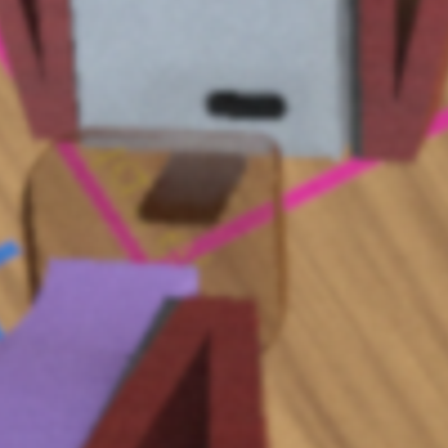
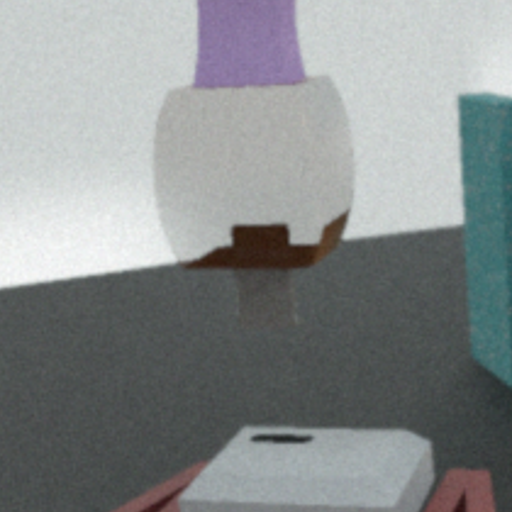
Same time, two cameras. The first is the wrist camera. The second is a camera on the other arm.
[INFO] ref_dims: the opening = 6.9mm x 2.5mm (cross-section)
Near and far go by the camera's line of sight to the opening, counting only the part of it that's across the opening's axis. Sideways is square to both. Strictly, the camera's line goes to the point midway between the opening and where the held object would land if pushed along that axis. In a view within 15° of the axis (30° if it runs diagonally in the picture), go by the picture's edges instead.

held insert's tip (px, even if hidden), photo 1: (210, 160)
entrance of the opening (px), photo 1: (245, 105)
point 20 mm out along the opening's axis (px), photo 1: (183, 208)
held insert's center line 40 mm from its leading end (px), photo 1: (52, 423)
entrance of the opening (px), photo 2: (281, 438)
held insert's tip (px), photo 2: (268, 326)
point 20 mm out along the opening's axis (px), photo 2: (261, 242)
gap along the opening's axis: 11.7 mm
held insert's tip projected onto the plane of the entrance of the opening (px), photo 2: (281, 439)
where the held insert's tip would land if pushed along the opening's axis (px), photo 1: (245, 103)
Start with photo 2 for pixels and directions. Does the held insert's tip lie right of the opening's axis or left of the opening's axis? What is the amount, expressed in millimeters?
left, 0.1 mm
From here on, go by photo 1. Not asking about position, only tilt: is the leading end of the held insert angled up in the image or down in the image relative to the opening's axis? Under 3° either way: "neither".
neither
